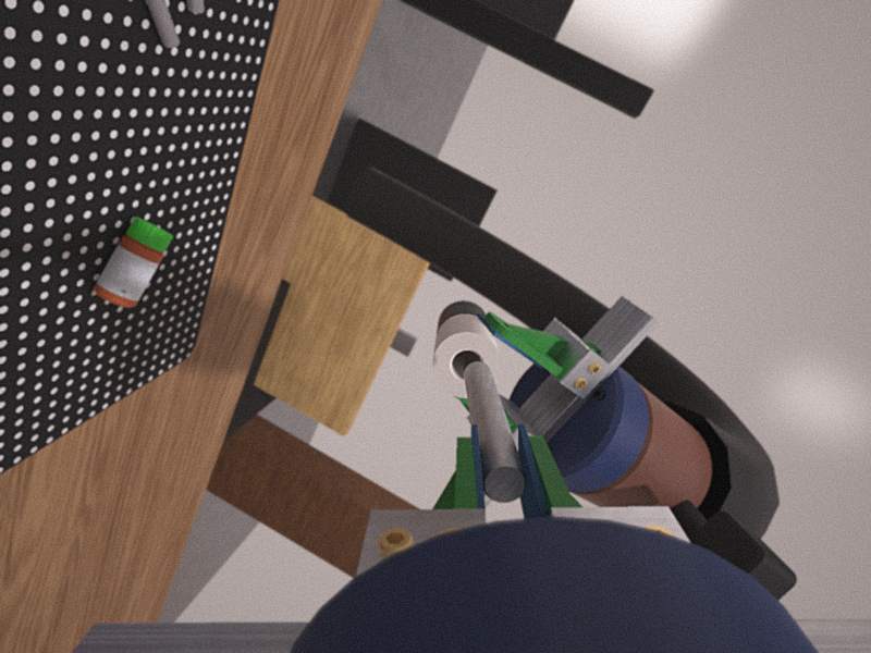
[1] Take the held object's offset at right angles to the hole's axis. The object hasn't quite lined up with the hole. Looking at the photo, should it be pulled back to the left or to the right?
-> It should be pulled back to the left.
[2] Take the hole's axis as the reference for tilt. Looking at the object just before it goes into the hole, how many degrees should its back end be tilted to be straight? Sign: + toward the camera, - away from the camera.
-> +3°
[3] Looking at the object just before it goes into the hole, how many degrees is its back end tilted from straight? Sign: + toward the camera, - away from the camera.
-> -3°
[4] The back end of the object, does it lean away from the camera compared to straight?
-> Yes
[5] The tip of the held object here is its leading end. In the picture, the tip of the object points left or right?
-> left
